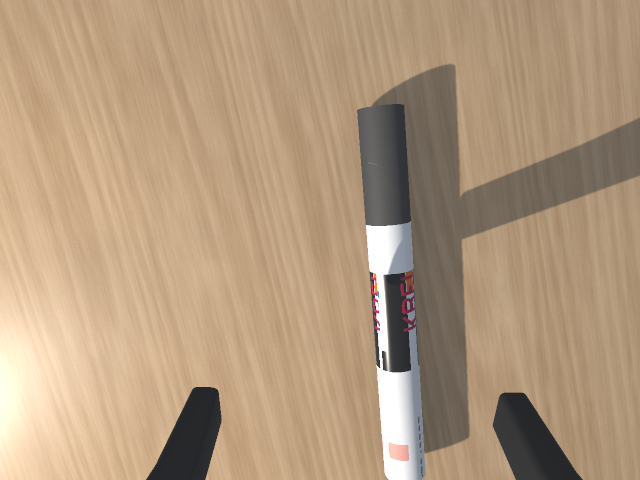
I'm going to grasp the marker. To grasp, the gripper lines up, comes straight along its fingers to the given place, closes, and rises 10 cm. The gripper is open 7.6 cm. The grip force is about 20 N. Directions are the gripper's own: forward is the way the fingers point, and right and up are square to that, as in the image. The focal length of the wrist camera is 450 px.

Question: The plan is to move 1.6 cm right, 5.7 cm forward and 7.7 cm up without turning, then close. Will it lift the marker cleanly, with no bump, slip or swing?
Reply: No
